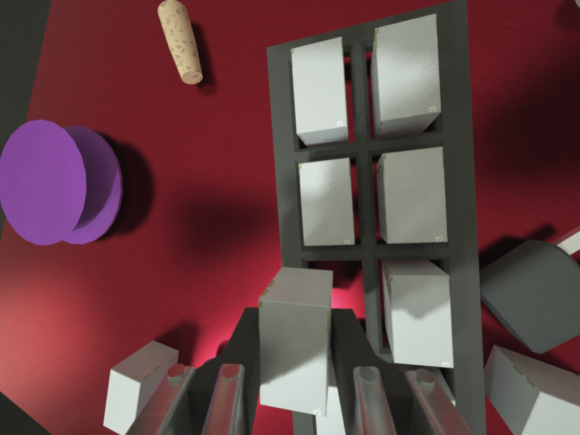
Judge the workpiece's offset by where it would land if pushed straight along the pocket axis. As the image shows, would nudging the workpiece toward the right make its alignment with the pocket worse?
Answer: No
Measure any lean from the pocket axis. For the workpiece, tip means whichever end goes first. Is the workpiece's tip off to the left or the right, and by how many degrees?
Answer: The left, 4°
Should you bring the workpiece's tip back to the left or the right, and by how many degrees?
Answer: The right, 4°
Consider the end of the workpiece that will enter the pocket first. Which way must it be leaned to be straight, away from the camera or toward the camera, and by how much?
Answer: Away from the camera, 4°
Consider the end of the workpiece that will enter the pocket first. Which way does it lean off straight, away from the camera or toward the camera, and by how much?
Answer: Toward the camera, 4°
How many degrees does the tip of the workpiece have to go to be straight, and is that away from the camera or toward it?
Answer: 4°, away from the camera
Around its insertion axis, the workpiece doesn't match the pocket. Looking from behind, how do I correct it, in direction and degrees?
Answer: Counter-clockwise by 5°
